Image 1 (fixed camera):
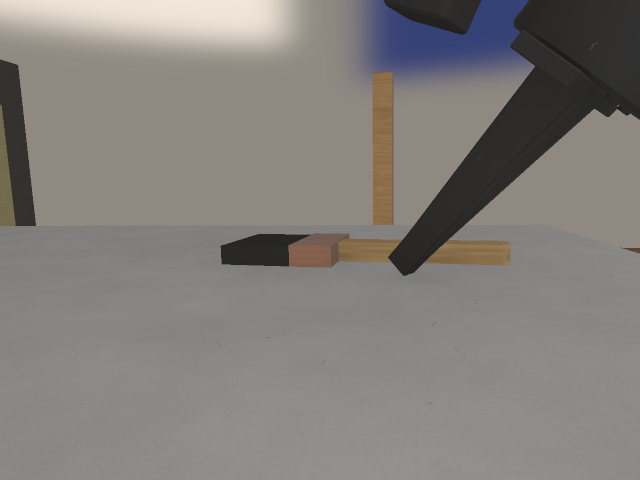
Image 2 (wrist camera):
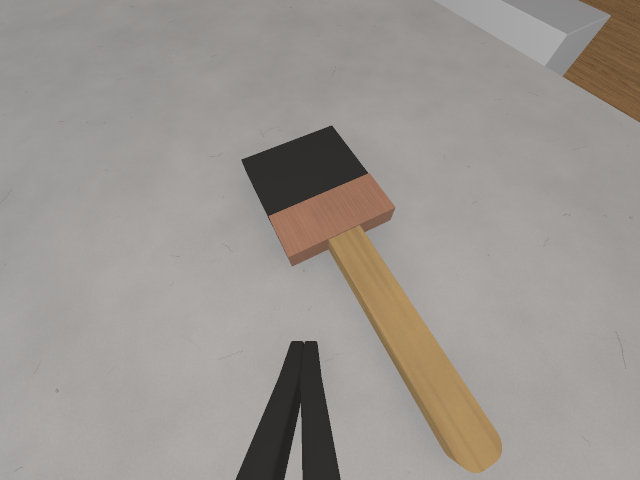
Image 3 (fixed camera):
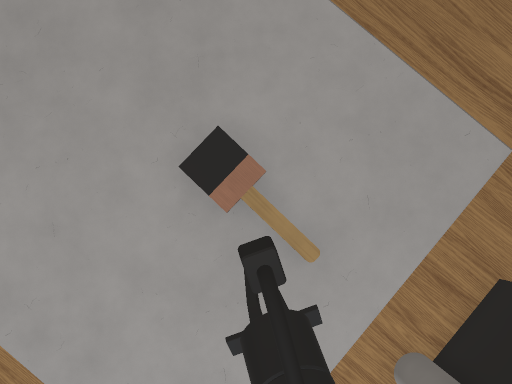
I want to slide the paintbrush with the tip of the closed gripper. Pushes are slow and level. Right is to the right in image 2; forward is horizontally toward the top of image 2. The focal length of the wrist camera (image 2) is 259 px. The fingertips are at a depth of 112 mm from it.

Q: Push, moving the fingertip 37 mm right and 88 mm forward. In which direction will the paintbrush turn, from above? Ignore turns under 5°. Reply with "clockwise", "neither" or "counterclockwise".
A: counterclockwise

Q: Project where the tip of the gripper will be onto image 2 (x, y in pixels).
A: (371, 188)

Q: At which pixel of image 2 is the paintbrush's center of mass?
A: (338, 228)

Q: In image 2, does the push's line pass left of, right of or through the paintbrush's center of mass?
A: Right of it
